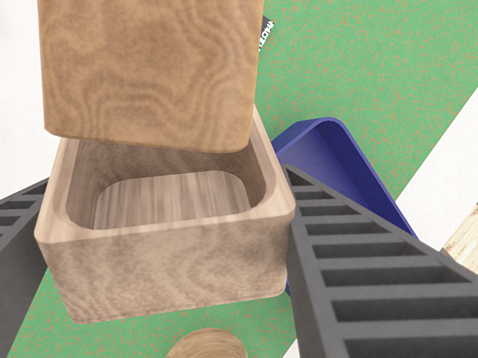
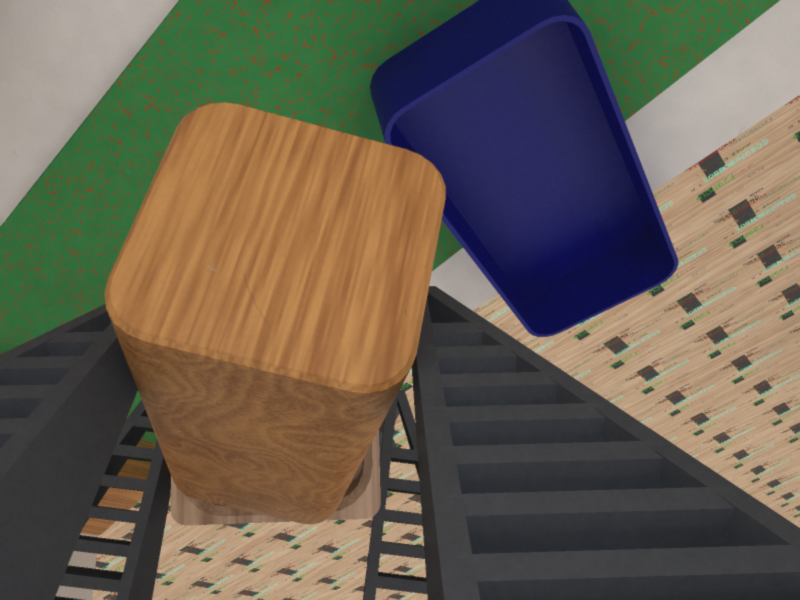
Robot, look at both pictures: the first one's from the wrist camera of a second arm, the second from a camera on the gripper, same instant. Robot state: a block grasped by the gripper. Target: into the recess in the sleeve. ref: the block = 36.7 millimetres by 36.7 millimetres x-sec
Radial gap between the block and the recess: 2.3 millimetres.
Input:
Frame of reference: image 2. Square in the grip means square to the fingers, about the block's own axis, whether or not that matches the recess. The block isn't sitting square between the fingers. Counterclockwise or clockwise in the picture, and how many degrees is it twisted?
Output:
Clockwise, 12°
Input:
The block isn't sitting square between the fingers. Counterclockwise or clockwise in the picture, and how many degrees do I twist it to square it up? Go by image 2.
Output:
Counterclockwise, 12°
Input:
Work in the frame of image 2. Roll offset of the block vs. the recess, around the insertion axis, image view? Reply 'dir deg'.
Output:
cw 15
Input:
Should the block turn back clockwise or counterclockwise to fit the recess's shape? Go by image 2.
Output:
counterclockwise
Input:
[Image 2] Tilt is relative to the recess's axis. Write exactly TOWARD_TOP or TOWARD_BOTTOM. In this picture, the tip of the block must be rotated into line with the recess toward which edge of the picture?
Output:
TOWARD_TOP
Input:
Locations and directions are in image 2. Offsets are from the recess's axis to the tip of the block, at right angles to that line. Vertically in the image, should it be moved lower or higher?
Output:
Higher
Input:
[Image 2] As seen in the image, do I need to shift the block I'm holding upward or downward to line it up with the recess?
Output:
upward
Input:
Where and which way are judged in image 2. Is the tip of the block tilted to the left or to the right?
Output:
The tip is tilted to the left.
